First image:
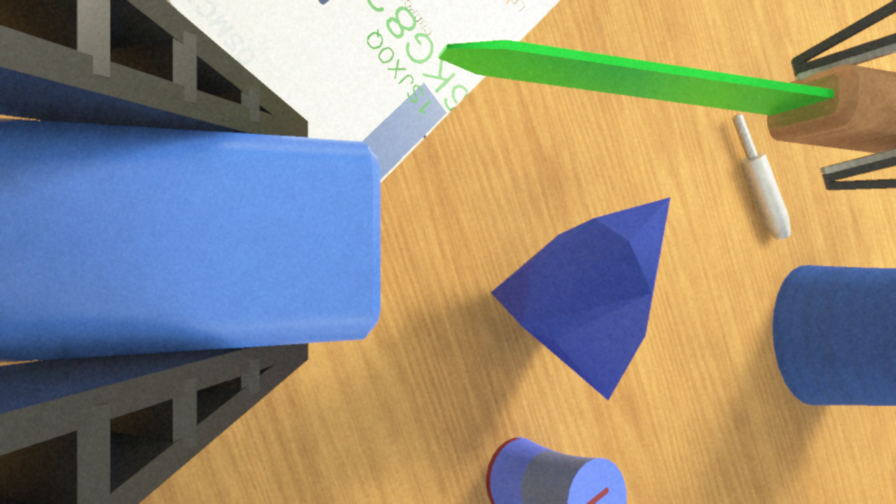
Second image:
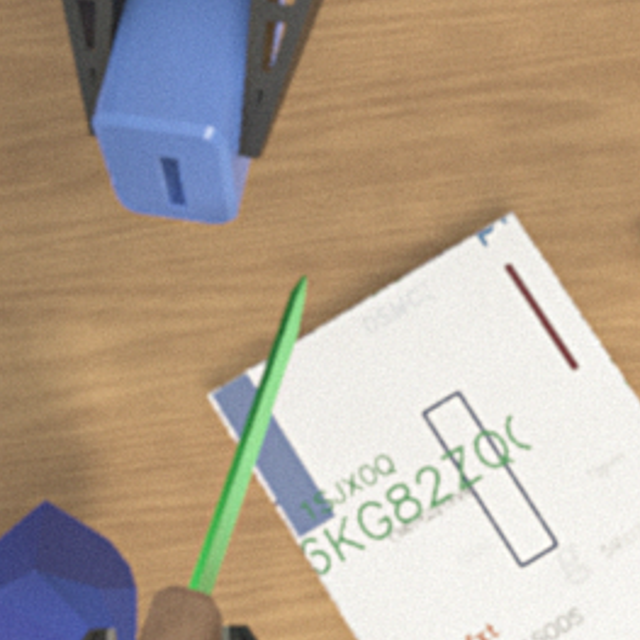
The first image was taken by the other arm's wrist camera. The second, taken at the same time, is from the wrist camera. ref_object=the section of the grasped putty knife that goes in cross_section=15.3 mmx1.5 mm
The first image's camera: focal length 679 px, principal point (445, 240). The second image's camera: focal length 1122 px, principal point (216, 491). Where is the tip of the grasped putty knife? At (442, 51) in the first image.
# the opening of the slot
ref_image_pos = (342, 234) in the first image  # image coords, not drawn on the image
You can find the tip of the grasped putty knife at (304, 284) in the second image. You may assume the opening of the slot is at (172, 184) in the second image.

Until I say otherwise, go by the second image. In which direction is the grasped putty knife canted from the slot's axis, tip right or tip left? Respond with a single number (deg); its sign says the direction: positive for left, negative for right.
-6
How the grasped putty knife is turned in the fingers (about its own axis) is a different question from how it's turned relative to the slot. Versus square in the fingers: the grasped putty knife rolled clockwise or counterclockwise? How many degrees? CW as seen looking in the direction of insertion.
Counterclockwise, 3°
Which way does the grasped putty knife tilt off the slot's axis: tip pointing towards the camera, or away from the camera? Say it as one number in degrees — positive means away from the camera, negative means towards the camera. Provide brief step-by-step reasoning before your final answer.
If it were straight, the grasped putty knife would be seen about 63° from end-on
It's seen about 53° from end-on
Its rear end leans 63 - 53 = 10° towards the camera, so its tip points away from the camera
Answer: 10
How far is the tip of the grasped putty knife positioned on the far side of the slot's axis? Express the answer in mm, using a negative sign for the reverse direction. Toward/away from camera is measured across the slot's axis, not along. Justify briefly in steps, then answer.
The second image: tip at (304, 284), slot at (172, 184)
The first image: tip at (442, 51), slot at (342, 234)
Let g be the gap along the axis, d the offset away from the second image's camera, and s the offset to the right in the second image
s ≈ 28.8 mm
In the second image it looks 11.0 mm out along the axis: 0.87 g + 0.5 d - 0.04 s = 11.0
In the first image it looks 15.7 mm out along the axis: 0.96 g - 0.27 d - 0.05 s = 15.7
Solving: g = 16.6 mm, d = -4.5 mm
Answer: -4.5
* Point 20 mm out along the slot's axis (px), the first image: (463, 234)
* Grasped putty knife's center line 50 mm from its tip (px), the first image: (716, 91)
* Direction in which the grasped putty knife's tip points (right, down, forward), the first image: [-0.97, -0.07, -0.24]
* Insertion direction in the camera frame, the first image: [-0.91, 0.00, -0.42]
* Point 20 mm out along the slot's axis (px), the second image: (149, 275)
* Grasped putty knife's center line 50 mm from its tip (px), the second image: (226, 514)
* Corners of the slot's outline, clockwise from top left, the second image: (157, 157), (175, 159), (186, 208), (169, 206)
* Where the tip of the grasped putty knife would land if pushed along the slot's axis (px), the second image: (320, 207)
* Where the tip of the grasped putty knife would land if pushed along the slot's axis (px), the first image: (340, 38)
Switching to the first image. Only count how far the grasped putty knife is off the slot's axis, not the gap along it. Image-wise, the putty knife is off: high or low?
High
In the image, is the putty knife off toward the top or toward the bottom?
Top
